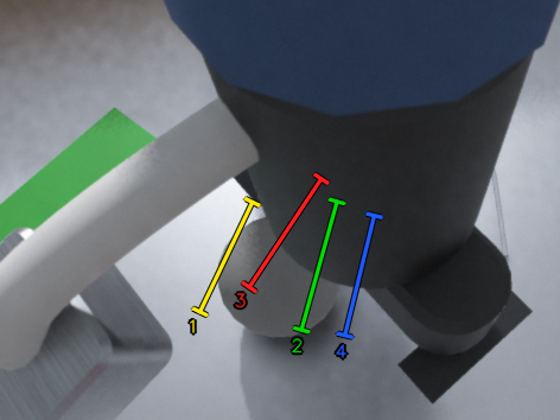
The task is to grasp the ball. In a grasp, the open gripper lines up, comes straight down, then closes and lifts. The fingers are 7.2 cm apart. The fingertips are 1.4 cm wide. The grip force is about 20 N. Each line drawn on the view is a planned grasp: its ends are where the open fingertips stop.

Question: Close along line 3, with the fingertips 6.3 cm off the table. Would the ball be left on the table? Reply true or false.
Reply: true
